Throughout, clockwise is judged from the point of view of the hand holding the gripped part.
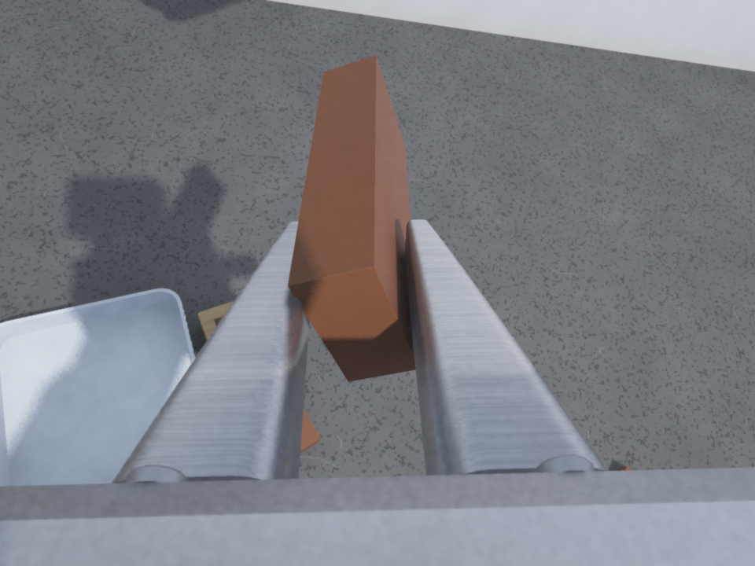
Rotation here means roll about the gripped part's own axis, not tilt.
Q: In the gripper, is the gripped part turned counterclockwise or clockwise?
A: counterclockwise
